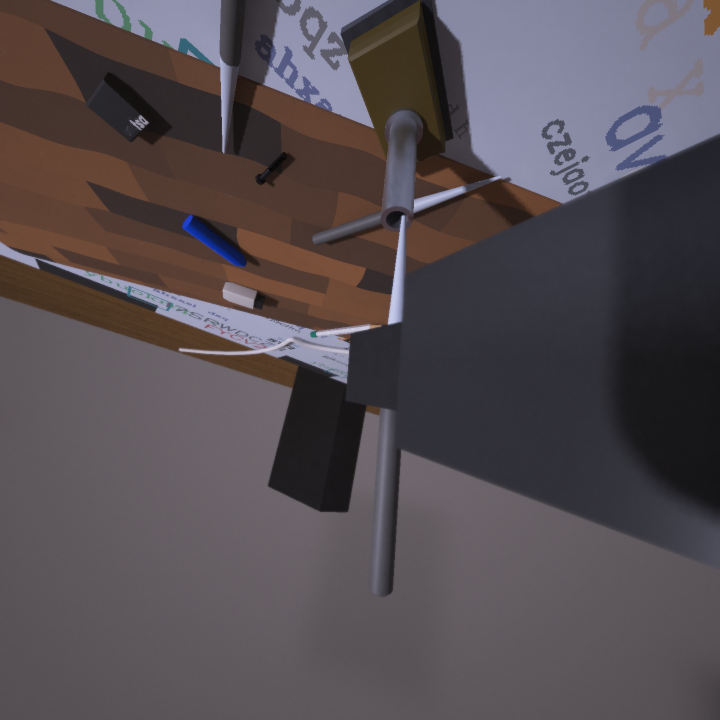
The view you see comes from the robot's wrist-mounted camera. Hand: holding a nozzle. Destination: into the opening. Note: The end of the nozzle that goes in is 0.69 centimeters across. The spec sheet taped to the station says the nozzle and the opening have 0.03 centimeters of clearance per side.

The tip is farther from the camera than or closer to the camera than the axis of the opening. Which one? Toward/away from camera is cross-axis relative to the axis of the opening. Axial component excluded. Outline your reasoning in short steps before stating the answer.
Tip at x=403, y=216, opening at x=396, y=219
Gap along the axis ≈ 1.7 mm
Pushed straight in, it lands at x=404, y=212
Its miss has a component of 7.2 px closer to the camera
Scale that way ≈ 2.38 px/mm
Offset = 7.2 / 2.38 = 3.0 mm
=> Closer
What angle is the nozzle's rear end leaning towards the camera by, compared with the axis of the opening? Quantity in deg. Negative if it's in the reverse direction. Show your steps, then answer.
If it were straight, the nozzle would be seen about 44° from end-on
It's seen about 59° from end-on
Its rear end leans 59 - 44 = 15° farther from the camera, so its tip points closer to the camera
=> -15
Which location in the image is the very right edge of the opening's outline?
x=407, y=220
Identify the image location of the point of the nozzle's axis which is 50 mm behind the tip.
x=394, y=366
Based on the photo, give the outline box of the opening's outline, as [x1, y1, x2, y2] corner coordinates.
[385, 210, 407, 228]
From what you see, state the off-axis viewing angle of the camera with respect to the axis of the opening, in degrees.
44°
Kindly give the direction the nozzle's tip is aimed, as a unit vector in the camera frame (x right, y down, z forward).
[0.07, -0.99, 0.08]
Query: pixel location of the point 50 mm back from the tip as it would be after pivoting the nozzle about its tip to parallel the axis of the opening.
x=393, y=356
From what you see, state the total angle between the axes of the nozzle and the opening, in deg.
16°
